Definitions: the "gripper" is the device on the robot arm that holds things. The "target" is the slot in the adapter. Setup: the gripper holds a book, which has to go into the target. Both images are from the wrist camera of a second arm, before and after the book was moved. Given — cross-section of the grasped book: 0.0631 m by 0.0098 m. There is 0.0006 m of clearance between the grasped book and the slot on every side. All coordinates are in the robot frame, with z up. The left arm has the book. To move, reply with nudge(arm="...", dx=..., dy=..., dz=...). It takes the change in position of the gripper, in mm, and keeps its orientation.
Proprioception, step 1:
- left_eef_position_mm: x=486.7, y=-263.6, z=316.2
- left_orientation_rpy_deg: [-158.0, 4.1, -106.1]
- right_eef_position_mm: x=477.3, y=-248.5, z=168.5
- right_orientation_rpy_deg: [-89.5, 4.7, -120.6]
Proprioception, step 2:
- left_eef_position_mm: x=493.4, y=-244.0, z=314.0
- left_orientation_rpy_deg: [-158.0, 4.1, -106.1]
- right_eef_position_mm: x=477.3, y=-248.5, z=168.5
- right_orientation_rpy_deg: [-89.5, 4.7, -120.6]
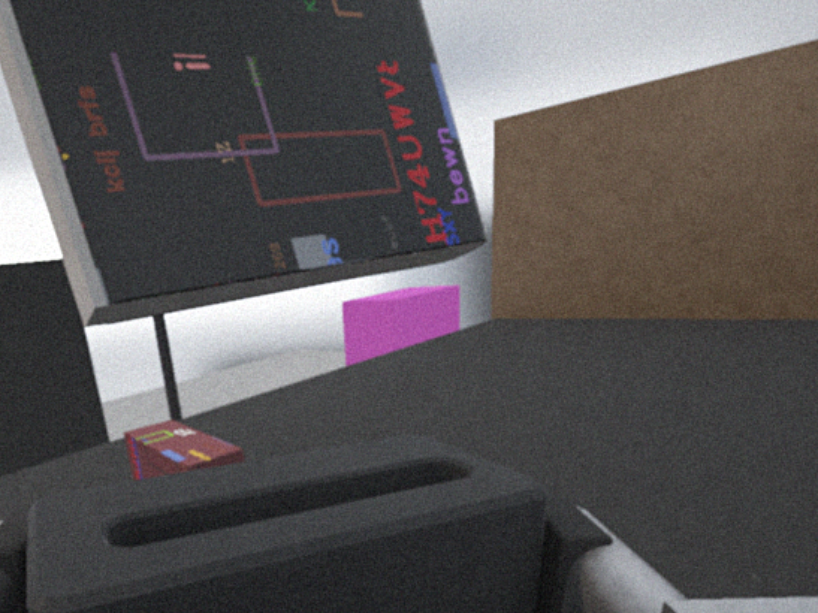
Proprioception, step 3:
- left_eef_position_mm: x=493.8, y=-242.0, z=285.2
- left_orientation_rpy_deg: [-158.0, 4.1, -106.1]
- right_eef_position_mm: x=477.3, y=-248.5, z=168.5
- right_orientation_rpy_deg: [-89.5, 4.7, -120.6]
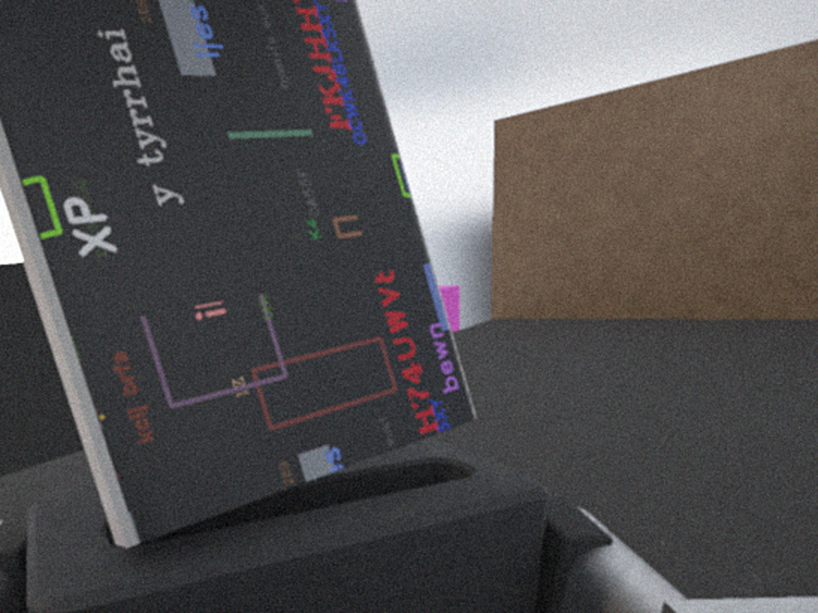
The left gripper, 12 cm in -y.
nudge(arm="left", dx=0.0, dy=-120.0, dz=0.0)
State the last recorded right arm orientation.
[-89.5, 4.7, -120.6]
